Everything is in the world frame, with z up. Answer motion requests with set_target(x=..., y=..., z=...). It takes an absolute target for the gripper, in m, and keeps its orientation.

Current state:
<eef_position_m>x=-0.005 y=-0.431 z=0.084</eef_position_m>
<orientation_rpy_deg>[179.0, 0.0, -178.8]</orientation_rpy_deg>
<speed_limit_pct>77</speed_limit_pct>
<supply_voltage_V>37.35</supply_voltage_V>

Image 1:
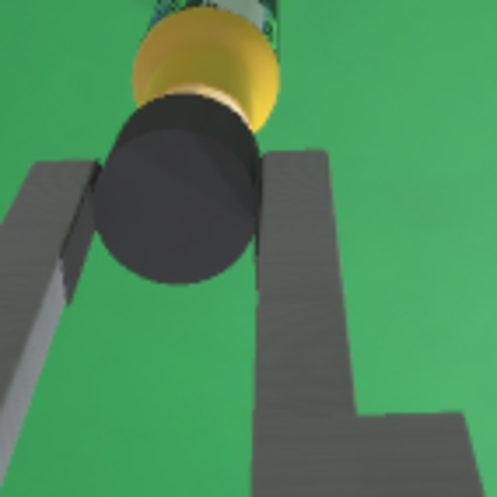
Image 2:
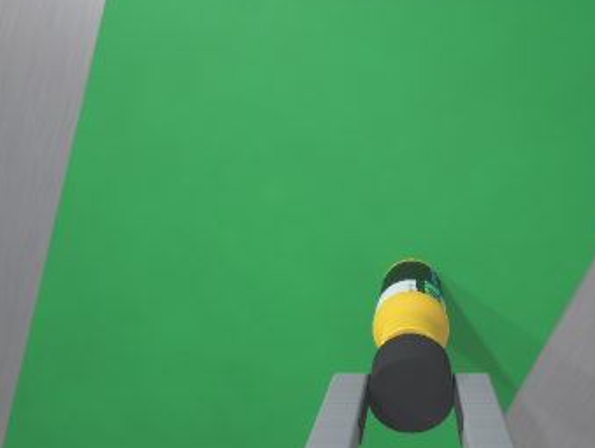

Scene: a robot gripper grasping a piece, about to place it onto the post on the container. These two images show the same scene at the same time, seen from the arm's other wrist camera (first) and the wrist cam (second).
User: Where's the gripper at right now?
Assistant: x=-0.005 y=-0.431 z=0.084
